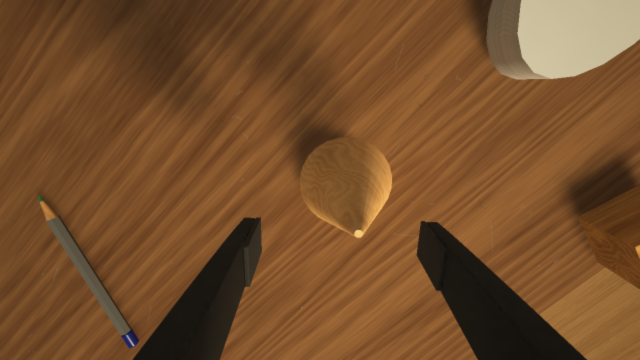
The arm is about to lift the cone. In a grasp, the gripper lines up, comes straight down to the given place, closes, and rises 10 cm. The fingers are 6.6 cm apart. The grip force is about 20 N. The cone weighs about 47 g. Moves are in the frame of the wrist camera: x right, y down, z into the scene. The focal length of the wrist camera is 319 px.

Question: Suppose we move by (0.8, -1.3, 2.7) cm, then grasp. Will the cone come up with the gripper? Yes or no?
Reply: Yes

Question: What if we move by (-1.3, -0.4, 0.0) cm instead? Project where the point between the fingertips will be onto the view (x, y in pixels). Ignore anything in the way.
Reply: (310, 228)

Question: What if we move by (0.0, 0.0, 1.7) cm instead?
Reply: (337, 230)

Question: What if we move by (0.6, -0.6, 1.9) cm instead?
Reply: (351, 217)

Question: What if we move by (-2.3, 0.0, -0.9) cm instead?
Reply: (282, 240)
